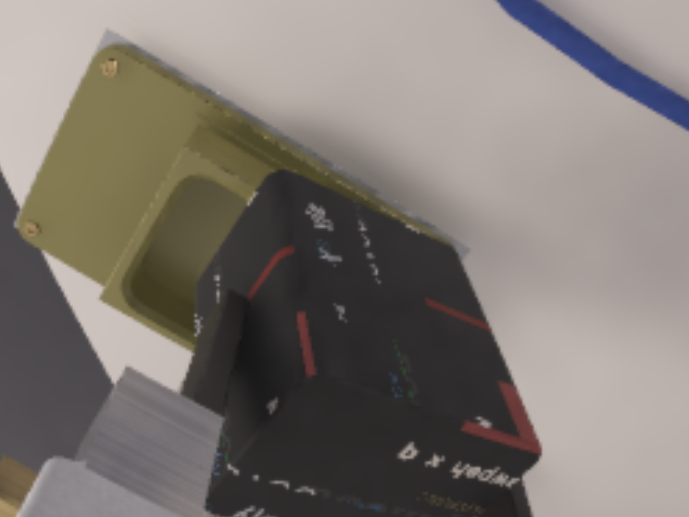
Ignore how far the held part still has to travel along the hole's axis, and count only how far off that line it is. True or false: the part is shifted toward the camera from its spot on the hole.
True

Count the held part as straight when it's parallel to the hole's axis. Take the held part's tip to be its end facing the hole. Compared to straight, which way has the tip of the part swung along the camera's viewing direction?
Toward the camera

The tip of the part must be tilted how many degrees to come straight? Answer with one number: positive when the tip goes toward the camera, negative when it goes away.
-5.6°

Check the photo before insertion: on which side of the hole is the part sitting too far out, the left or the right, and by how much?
The right, 18 mm

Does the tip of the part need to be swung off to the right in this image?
Yes.

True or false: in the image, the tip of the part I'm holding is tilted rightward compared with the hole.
False

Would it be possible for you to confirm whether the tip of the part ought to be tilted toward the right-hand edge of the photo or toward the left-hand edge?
It ought to be tilted toward the right-hand edge.
